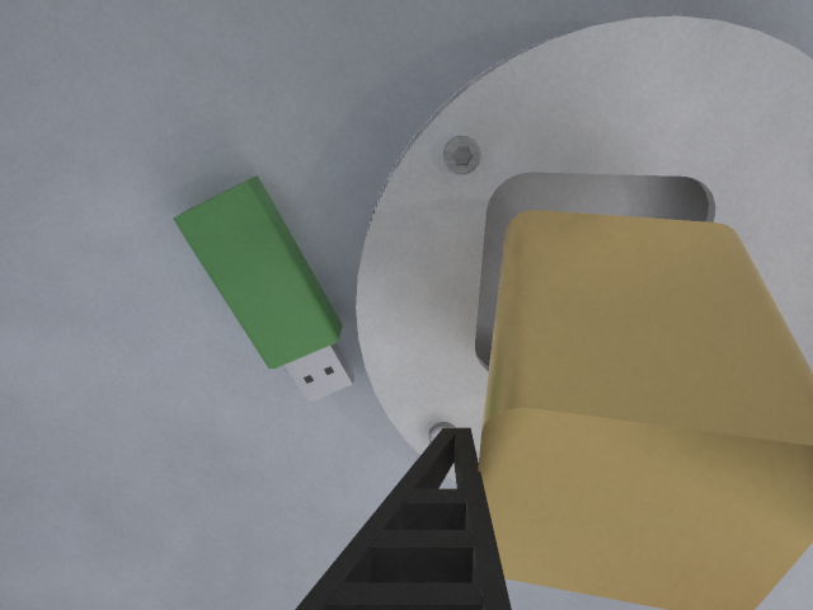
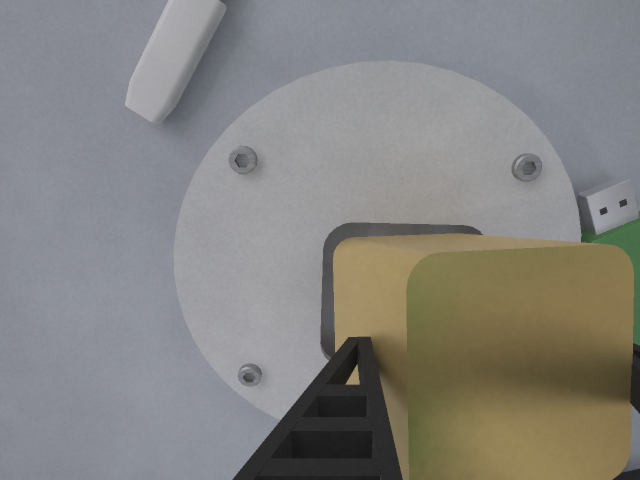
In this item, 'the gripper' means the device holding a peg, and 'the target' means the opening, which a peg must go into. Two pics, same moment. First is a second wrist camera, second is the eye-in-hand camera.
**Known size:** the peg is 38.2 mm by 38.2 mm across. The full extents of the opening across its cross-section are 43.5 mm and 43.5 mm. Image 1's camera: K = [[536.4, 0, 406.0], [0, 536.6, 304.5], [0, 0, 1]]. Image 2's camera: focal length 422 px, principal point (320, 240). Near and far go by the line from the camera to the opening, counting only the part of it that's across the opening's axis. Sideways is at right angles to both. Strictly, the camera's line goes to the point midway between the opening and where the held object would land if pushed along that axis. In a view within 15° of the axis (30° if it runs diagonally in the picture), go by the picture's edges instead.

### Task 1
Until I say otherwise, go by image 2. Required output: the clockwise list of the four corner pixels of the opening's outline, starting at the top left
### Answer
(323, 221), (493, 225), (469, 369), (319, 366)
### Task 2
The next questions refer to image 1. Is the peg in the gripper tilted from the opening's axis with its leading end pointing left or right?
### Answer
right
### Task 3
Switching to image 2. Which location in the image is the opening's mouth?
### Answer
(401, 300)
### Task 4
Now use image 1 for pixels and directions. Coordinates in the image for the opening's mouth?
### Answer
(588, 284)
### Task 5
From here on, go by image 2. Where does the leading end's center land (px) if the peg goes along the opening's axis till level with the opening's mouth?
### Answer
(401, 296)
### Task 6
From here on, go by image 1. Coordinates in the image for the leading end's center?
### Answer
(601, 306)
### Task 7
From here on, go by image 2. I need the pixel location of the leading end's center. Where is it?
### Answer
(407, 310)
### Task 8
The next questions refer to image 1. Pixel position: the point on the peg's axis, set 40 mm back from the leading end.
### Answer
(626, 496)
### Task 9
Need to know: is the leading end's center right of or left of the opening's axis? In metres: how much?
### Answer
0.0000 m
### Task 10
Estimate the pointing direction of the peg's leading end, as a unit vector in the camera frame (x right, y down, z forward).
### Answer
[0.20, -0.61, 0.77]
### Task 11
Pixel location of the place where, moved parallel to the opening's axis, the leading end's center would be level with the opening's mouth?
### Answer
(587, 290)
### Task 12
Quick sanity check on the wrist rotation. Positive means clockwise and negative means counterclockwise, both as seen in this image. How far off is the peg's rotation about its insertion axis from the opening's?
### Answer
-1.5°
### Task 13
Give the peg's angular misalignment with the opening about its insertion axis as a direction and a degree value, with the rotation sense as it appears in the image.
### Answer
anticlockwise 1.5 deg
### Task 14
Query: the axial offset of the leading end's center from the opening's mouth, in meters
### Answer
0.0083 m
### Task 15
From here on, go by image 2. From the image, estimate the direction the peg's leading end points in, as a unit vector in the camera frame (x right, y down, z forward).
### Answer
[-0.20, -0.05, 0.98]
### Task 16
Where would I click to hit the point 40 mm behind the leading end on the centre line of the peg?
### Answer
(508, 364)
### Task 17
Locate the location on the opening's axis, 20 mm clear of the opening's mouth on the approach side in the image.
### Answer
(417, 340)
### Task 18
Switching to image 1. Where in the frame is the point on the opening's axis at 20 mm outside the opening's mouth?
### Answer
(626, 327)
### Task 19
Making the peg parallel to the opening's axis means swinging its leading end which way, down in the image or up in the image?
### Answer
down
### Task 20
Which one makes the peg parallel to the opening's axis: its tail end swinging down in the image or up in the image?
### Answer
up
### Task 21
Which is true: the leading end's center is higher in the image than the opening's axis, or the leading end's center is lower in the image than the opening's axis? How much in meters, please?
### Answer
lower, 0.0013 m
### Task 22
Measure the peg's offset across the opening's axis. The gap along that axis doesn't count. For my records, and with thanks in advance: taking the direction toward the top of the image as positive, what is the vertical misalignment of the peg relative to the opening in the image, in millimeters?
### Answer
-1.3 mm
